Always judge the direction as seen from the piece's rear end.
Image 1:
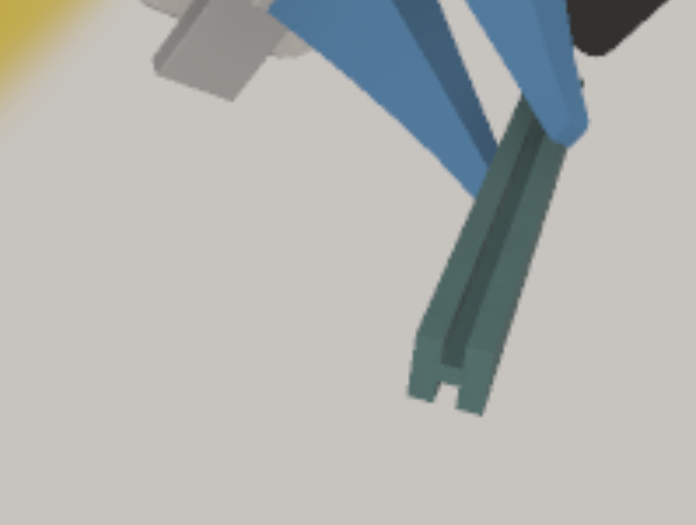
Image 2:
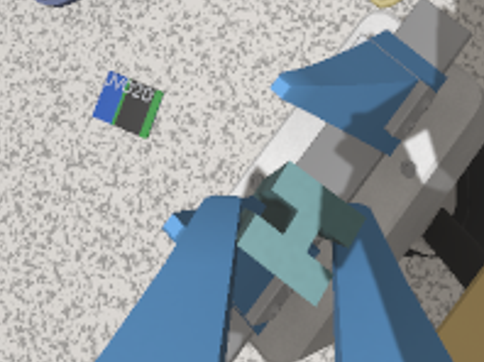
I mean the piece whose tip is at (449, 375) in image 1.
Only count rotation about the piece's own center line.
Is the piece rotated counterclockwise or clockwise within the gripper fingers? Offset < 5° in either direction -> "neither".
Clockwise
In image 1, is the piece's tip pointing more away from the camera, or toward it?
Toward
